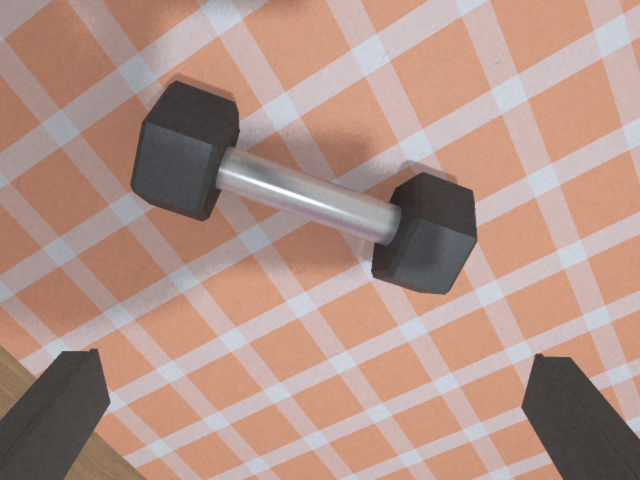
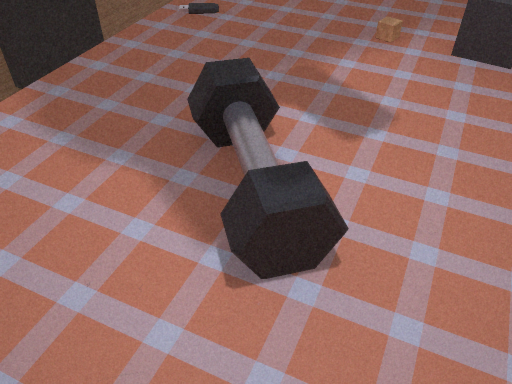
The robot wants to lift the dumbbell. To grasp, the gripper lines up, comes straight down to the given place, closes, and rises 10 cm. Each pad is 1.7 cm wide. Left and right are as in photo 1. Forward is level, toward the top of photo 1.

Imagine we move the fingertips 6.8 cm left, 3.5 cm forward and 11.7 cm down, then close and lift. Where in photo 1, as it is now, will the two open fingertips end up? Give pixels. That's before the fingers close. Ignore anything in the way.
(64, 145) and (286, 148)

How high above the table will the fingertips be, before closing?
5.5 cm

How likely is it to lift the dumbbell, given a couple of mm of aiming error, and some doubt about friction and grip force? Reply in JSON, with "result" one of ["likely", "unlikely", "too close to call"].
{"result": "unlikely"}

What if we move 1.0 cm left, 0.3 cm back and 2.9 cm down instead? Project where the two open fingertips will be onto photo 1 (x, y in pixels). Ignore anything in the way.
(121, 317) and (453, 321)

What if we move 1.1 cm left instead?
(59, 375) and (481, 380)

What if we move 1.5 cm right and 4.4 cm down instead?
(209, 288) and (513, 291)

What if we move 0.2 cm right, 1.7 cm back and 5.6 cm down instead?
(188, 309) and (458, 313)

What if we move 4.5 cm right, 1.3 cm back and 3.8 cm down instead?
(297, 328) and (601, 332)

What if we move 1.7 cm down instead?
(133, 335) and (500, 339)

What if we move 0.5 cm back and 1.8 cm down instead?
(138, 345) and (495, 349)
